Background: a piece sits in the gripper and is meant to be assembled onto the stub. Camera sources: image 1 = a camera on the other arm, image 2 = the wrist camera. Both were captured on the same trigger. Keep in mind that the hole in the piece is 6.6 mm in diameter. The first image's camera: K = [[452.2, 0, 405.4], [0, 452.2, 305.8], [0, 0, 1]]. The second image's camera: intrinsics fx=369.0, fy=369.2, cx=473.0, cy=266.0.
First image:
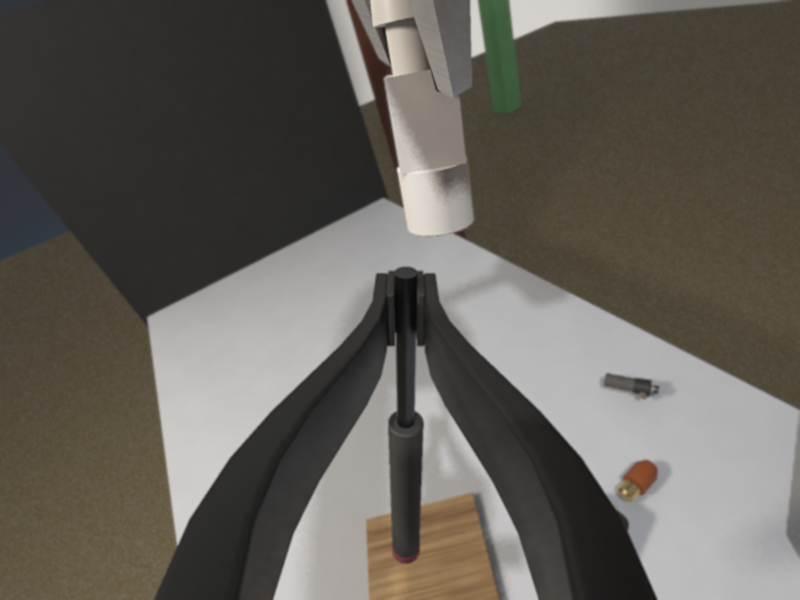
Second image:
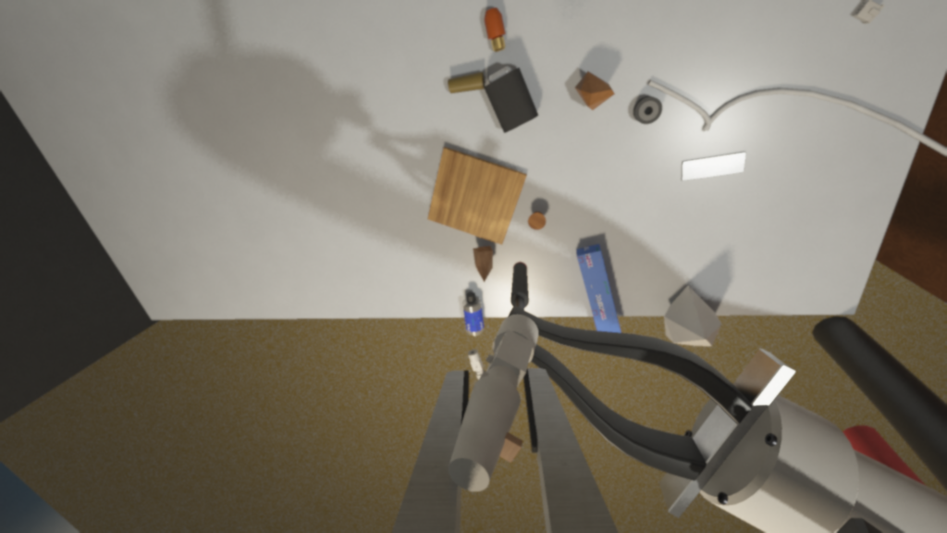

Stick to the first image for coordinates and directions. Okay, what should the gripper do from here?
Tilt the piece's tail end 10 degrees right and 6 degrees toward the camera, pivoting on its leading end. Move the piece 8.8 mm left and 4.5 mm toward the camera. Then slide it straight on.
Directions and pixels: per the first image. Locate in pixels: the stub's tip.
[405, 272]
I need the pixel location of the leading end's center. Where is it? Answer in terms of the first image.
[440, 223]
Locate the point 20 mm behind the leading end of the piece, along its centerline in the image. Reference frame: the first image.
[429, 143]
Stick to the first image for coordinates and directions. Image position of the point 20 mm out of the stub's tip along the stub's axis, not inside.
[405, 200]
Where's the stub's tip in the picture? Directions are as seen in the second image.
[519, 340]
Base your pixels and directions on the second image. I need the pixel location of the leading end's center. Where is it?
[519, 331]
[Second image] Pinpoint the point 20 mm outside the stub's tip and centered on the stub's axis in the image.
[518, 359]
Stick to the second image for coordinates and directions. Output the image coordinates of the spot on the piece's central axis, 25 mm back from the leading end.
[508, 362]
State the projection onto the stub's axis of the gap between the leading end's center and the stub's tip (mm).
12.0
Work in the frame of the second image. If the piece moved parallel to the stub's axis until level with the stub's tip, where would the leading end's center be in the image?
[519, 321]
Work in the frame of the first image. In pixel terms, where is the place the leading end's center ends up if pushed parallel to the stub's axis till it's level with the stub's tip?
[438, 264]
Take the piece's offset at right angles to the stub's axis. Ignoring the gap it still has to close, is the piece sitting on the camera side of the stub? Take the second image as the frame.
Yes
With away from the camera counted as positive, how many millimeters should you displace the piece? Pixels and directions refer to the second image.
9.9 mm
